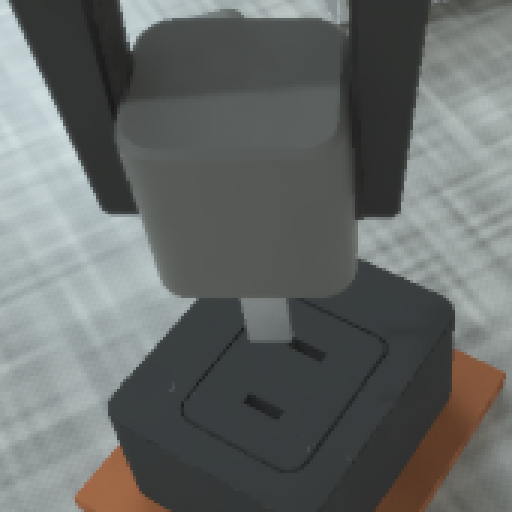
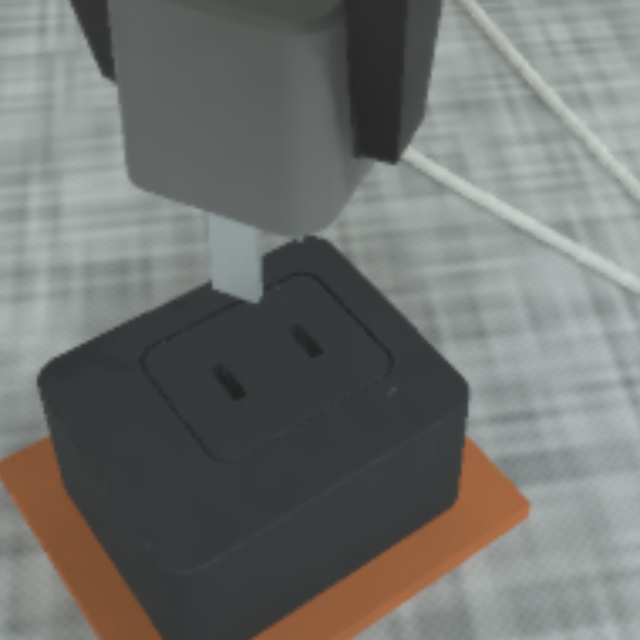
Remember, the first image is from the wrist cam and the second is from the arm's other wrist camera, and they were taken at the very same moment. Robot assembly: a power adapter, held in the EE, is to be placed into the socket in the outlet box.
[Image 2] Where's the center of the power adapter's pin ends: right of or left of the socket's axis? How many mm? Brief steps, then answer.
Leading end at (260, 262), socket at (267, 360)
Gap along the axis ≈ 19.9 mm
Pushed straight in, it lands at (266, 360)
Its miss has a component of 0.8 px left
Scale that way ≈ 7.17 px/mm
Offset = 0.8 / 7.17 = 0.1 mm
Answer: left, 0.1 mm
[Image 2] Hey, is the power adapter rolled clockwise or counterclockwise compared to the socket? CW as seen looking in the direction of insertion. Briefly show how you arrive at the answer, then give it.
Across its leading end, its midline runs from (238, 255) to (282, 270)
Matched to the socket, that would run from (247, 249) to (273, 276)
So it's rolled about 30° counterclockwise
Answer: counterclockwise
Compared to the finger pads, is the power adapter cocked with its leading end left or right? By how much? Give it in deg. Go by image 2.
left, 1°
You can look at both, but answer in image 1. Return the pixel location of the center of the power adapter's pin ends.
(274, 302)
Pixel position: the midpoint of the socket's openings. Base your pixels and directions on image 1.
(285, 377)
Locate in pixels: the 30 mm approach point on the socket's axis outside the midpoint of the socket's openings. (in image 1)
(267, 260)
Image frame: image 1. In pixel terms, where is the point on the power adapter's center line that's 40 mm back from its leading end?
(241, 115)
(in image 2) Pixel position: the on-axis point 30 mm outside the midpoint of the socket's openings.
(257, 206)
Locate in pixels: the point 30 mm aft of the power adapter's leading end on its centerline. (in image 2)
(256, 72)
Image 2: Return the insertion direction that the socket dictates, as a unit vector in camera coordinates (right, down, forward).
[-0.04, 0.73, 0.68]
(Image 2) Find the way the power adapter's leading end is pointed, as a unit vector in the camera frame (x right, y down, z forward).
[-0.06, 0.76, 0.64]
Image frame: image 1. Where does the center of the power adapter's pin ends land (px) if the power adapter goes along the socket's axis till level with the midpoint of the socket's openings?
(286, 377)
